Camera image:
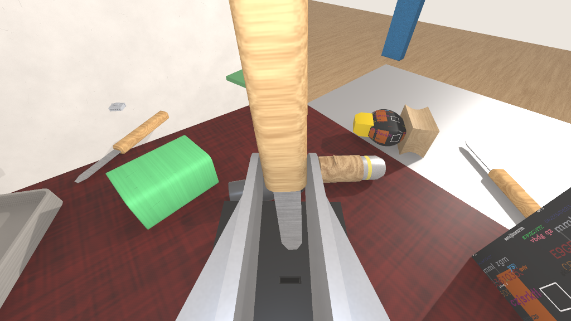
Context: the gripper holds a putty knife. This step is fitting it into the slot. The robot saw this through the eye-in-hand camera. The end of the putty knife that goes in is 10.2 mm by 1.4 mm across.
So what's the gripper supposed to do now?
Swing the putty knife's top 4.2 degrees right, pivoting on its tip. Shift the putty knife 7.0 mm towards the camera. Then slide it straight in.
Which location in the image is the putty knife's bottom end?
[292, 248]
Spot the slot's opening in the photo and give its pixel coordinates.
[290, 279]
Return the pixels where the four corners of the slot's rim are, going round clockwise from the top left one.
[280, 277], [299, 277], [300, 282], [280, 282]
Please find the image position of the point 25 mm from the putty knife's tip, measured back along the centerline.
[290, 223]
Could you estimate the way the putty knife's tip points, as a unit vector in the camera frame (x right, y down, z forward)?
[0.06, 0.72, 0.69]
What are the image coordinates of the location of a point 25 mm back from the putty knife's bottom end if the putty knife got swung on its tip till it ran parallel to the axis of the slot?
[294, 224]
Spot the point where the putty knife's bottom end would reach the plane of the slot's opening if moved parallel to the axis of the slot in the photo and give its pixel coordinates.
[291, 267]
